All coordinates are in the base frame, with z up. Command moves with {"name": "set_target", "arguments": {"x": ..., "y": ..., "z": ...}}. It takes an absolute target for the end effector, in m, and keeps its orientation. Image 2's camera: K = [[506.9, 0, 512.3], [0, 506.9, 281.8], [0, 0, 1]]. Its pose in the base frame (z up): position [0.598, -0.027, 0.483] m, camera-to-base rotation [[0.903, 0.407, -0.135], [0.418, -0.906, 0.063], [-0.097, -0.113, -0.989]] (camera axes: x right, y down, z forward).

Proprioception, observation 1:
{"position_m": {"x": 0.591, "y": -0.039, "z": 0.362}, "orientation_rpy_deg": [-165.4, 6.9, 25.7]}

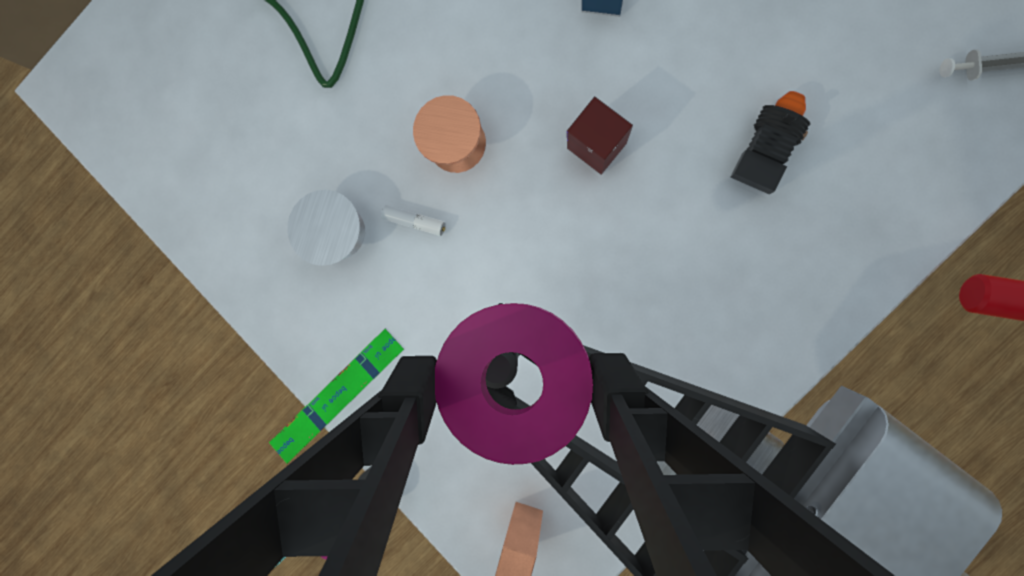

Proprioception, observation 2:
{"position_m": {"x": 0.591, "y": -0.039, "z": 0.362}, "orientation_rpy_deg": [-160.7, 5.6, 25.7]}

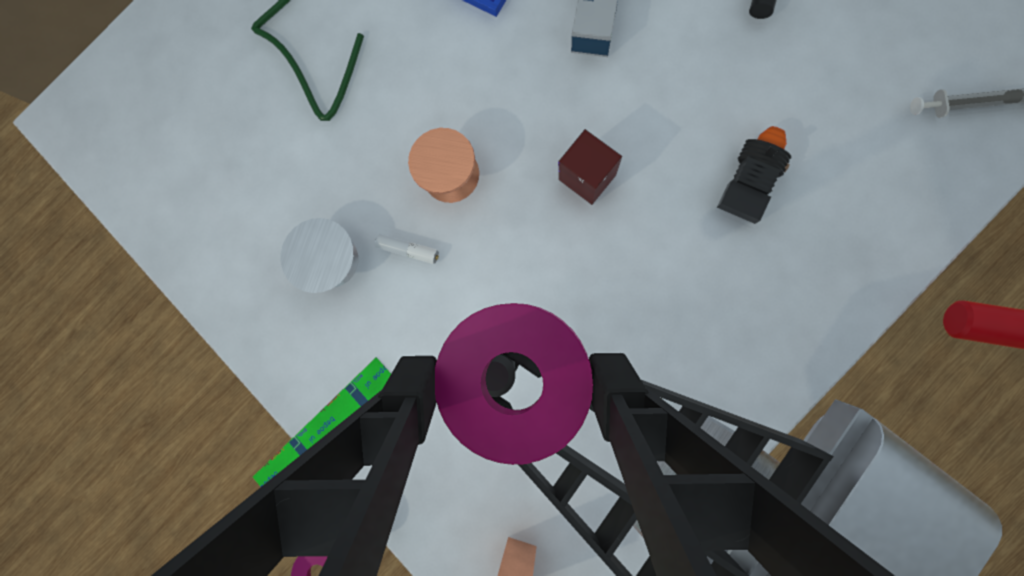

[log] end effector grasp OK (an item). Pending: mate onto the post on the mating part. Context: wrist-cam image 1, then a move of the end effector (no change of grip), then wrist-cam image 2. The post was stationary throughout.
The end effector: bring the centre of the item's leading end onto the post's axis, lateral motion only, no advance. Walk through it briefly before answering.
Now at {"x": 0.591, "y": -0.039, "z": 0.362}
Move by {"x": -0.004, "y": -0.005, "z": 0.000}
x: 0.591 - 0.004 = 0.587
y: -0.039 - 0.005 = -0.044
z: 0.362 + 0.000 = 0.362
=> {"name": "set_target", "arguments": {"x": 0.587, "y": -0.044, "z": 0.362}}
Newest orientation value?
[-160.7, 5.6, 25.7]
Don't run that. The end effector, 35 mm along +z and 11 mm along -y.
{"name": "set_target", "arguments": {"x": 0.591, "y": -0.050, "z": 0.397}}
